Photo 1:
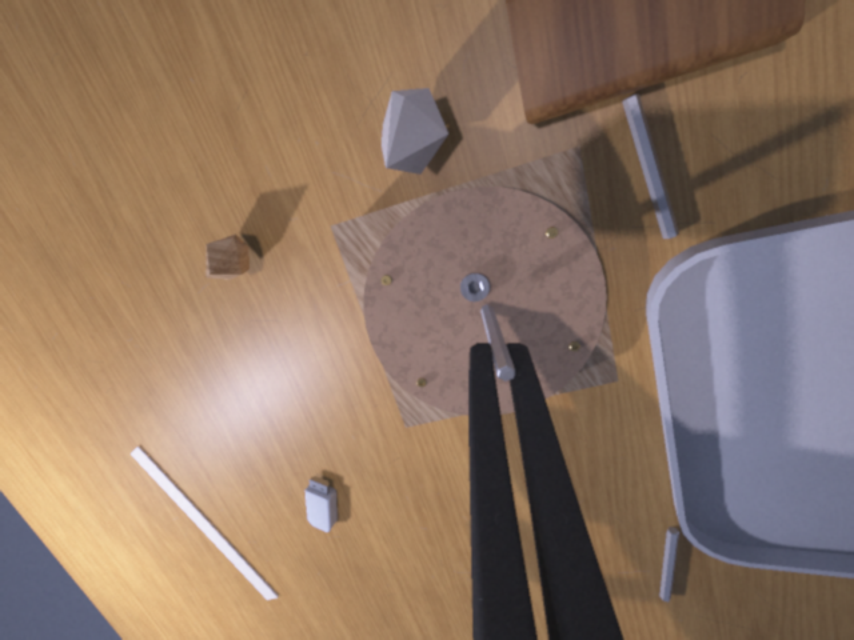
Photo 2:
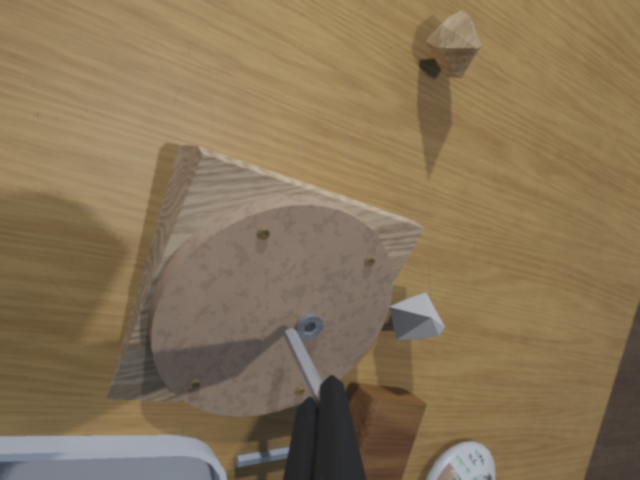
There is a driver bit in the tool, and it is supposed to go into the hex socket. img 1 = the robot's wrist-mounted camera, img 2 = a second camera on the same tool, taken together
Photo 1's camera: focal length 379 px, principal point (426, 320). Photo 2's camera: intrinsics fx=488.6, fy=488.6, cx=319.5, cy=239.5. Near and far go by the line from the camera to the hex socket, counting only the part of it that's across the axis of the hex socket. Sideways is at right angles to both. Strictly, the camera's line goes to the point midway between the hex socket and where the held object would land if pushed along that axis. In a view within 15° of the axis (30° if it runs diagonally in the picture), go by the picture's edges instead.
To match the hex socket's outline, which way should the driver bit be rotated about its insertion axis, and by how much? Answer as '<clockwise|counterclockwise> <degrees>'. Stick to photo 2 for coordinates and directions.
counterclockwise 18
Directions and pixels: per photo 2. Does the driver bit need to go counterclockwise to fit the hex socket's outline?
Yes
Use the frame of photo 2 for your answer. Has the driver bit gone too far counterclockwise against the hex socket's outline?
No
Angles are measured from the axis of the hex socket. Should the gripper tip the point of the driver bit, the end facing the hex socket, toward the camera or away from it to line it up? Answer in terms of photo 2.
Toward the camera
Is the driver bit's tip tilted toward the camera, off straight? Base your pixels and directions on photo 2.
No.
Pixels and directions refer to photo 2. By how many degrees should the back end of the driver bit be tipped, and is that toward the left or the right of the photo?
3°, toward the right.
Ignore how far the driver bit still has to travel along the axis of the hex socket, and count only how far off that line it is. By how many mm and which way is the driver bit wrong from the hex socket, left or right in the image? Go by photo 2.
7.4 mm left
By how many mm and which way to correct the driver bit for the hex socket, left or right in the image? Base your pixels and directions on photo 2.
7.4 mm right
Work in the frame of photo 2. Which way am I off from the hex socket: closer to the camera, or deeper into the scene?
Closer to the camera.
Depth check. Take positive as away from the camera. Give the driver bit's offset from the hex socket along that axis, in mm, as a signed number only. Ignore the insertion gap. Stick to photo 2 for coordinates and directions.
-5.4
